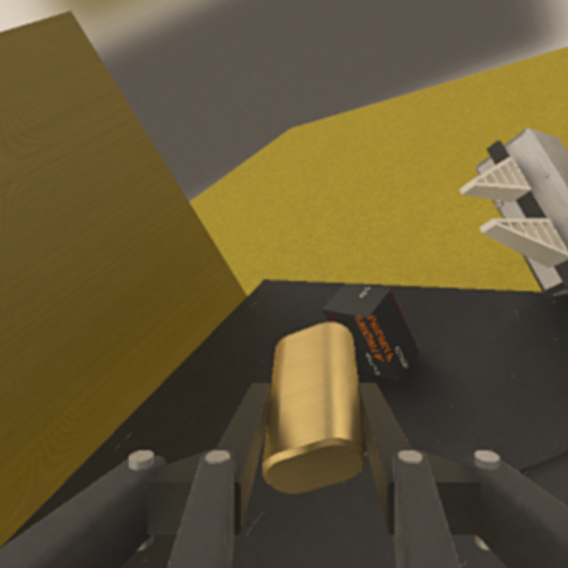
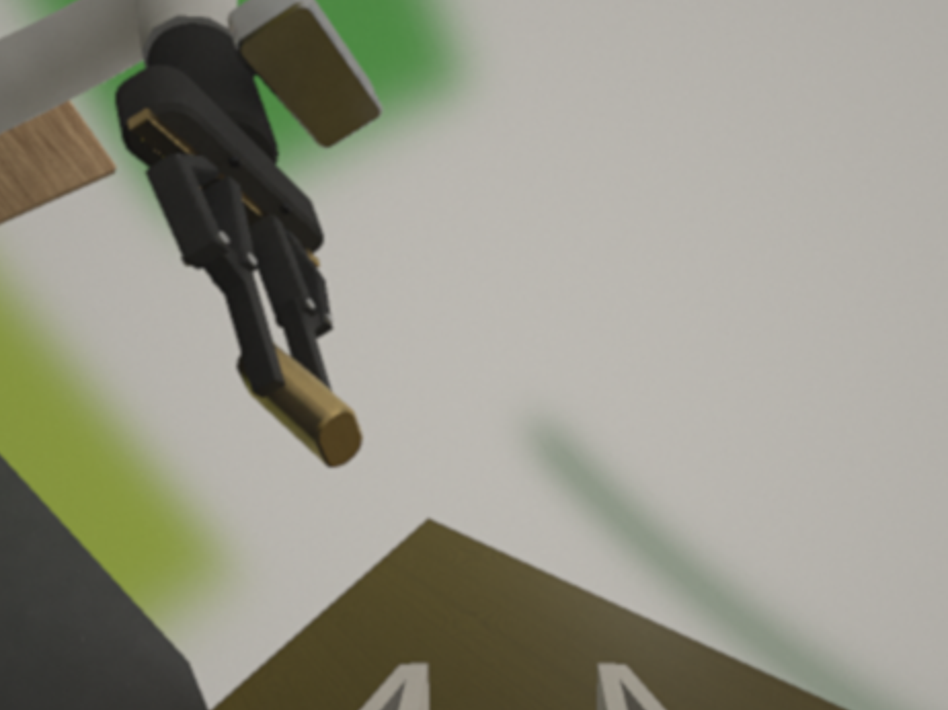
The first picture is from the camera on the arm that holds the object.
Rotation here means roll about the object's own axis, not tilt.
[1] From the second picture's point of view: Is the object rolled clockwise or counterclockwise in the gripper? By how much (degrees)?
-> clockwise, 25°
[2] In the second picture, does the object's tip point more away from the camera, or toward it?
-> toward
